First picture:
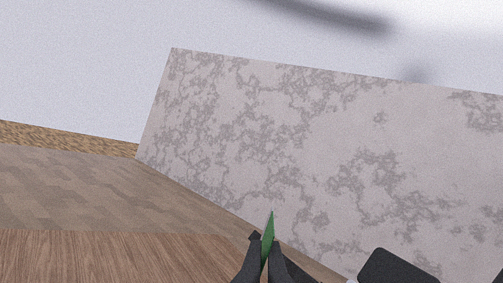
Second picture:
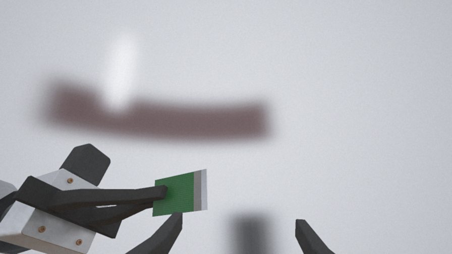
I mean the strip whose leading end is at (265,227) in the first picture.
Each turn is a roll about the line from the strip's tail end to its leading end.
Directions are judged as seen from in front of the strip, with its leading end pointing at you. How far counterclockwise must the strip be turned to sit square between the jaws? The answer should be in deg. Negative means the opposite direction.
-17
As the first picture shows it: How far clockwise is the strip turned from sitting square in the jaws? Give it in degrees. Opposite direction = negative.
17
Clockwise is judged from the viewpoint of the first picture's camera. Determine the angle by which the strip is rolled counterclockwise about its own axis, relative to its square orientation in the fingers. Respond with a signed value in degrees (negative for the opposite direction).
-17
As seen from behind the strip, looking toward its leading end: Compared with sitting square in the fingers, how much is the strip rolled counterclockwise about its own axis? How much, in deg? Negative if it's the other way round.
-17
